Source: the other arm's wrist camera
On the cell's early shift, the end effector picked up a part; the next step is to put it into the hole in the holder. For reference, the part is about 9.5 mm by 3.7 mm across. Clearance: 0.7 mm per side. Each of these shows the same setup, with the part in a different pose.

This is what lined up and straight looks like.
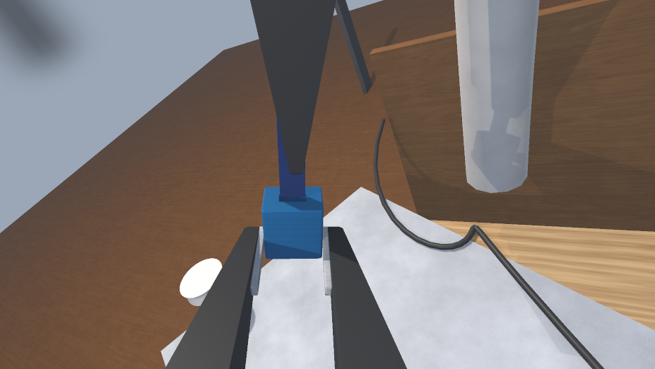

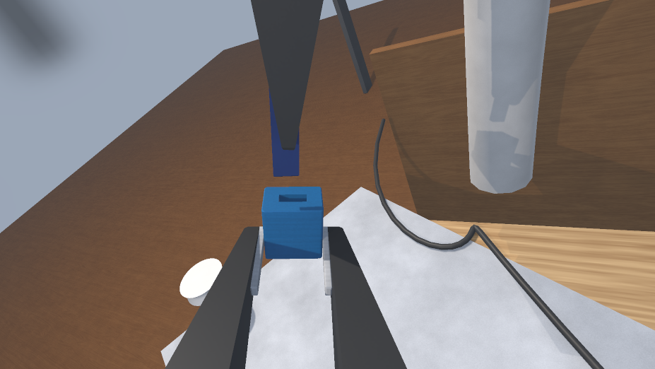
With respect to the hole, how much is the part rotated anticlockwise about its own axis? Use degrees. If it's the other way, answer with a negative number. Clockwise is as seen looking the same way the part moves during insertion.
+3.4
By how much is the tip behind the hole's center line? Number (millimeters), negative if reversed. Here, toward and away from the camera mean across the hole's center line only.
+0.2
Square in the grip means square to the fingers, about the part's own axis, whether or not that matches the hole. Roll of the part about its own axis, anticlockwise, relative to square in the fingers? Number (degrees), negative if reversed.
+5.0
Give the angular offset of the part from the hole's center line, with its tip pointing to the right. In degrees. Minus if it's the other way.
-0.3
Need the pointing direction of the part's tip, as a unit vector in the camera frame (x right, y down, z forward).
[-0.01, 0.82, 0.57]

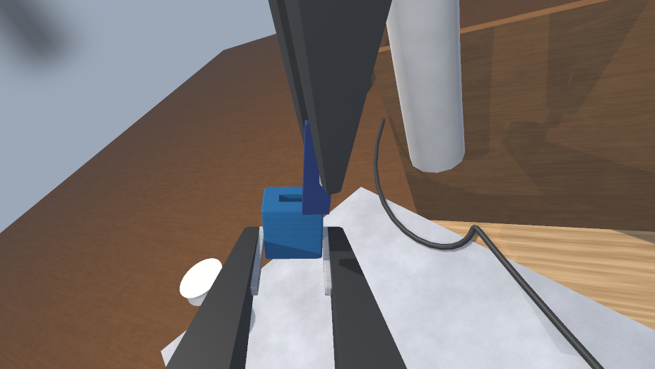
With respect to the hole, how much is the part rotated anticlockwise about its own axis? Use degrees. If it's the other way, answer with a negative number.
+2.6
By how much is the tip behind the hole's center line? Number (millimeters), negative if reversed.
-12.7
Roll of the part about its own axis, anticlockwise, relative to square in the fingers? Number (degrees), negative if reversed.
-11.7
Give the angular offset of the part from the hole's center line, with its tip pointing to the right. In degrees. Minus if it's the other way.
-1.9
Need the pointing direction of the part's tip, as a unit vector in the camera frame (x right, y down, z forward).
[-0.03, 0.79, 0.61]

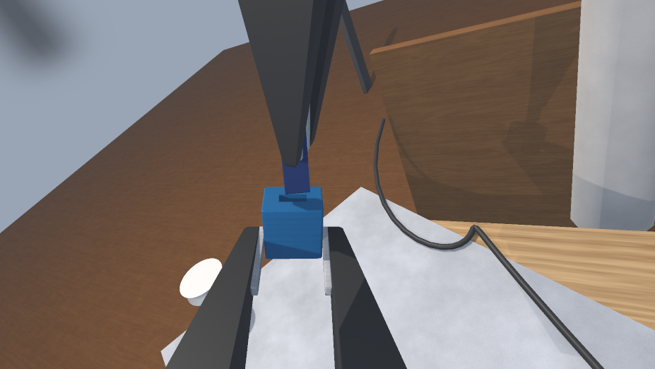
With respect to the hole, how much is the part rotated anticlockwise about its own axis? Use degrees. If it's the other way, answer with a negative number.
+3.3
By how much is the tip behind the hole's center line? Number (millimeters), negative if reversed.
-0.1
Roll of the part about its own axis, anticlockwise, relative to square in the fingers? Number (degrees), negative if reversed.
+22.2
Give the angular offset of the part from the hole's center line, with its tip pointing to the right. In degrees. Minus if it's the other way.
+3.7
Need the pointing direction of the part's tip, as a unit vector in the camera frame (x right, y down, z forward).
[0.07, 0.89, 0.46]

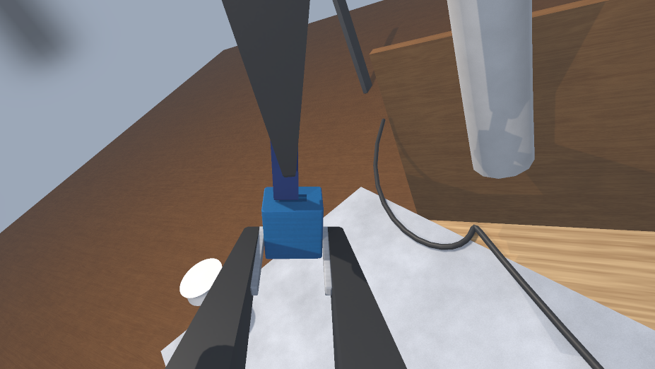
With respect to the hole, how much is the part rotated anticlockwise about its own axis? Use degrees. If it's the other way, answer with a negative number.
-0.4
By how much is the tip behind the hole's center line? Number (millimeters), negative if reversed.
0.0
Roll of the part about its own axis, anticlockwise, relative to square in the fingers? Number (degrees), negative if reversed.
-1.5
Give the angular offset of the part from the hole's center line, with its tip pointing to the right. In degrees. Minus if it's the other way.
0.0
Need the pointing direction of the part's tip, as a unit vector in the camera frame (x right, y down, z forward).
[0.00, 0.83, 0.56]

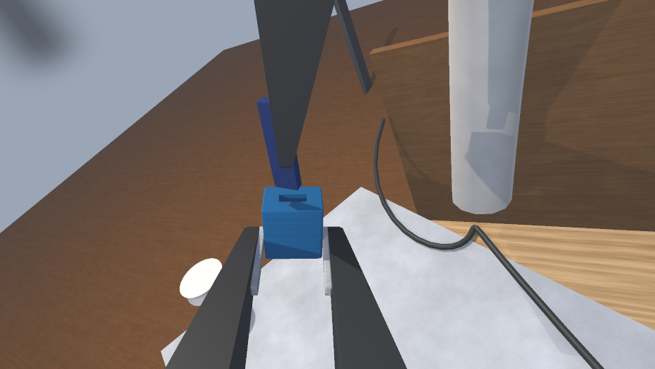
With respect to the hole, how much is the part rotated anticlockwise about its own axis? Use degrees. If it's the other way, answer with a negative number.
-25.2
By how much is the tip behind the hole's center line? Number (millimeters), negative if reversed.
-0.9
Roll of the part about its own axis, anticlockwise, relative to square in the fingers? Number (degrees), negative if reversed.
-25.9
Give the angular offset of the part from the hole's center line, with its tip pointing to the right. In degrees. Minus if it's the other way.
+7.4
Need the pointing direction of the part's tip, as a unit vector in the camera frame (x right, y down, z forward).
[0.13, 0.77, 0.62]

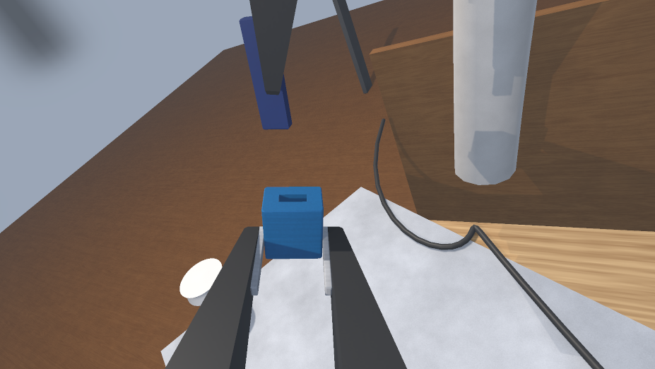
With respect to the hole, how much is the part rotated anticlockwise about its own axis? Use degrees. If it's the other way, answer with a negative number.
-17.0
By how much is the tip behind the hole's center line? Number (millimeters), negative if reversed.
-0.1
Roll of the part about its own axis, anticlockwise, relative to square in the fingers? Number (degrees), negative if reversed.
-17.0
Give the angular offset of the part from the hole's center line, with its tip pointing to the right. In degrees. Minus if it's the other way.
+8.0
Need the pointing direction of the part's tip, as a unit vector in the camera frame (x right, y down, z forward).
[0.14, 0.82, 0.56]

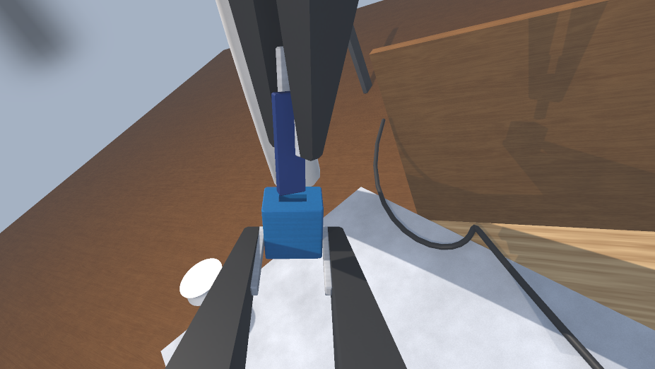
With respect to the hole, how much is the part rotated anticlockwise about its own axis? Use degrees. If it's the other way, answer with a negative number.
+19.9
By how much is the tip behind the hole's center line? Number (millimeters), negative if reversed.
-8.8
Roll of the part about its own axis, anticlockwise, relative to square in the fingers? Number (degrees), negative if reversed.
-21.6
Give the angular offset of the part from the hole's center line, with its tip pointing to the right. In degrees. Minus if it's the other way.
+0.6
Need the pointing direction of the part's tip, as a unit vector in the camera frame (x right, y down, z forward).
[0.02, 0.89, 0.46]
